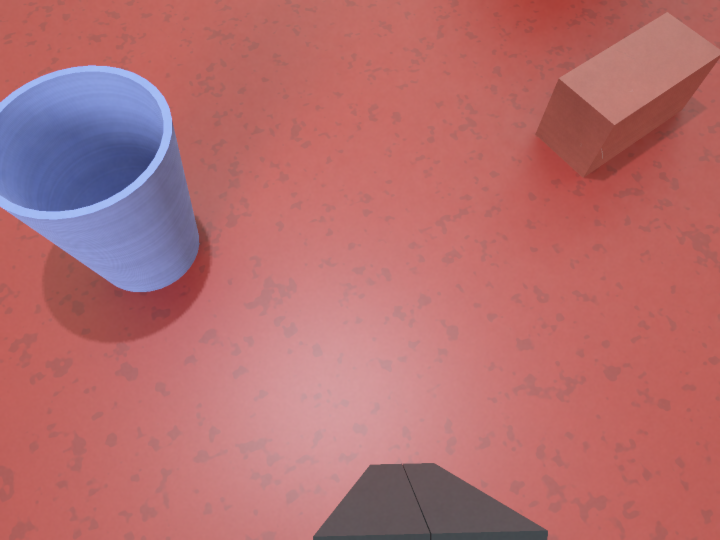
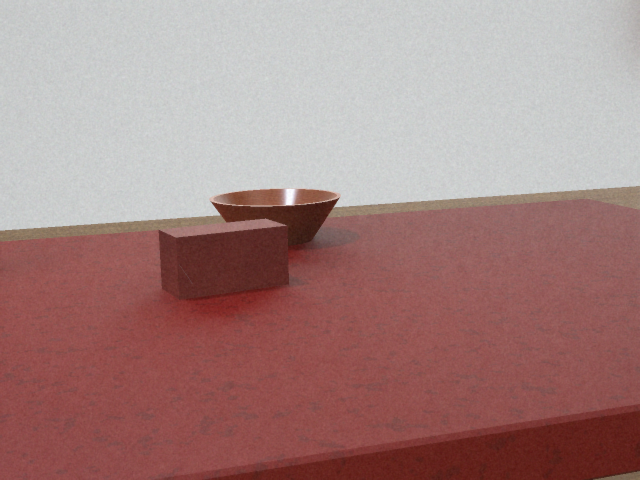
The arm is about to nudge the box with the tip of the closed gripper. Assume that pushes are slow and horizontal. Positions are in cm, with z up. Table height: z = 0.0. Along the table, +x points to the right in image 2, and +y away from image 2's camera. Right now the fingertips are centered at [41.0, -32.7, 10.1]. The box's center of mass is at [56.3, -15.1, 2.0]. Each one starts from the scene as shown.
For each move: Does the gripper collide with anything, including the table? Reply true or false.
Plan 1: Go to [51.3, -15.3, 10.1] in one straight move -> false
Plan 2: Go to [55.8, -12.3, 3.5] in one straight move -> true
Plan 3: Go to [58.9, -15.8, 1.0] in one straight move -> true
